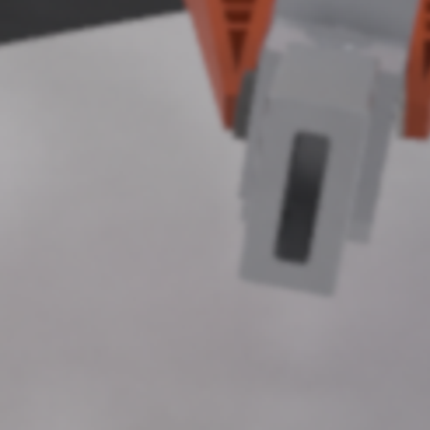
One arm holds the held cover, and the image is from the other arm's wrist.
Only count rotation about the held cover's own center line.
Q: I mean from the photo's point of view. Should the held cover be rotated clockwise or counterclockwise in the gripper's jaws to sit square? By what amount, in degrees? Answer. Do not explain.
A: Counterclockwise, 8°
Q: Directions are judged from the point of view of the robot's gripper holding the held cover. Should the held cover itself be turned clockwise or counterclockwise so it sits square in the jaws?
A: Clockwise
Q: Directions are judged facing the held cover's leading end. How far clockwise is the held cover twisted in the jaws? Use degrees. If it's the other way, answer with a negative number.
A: 8
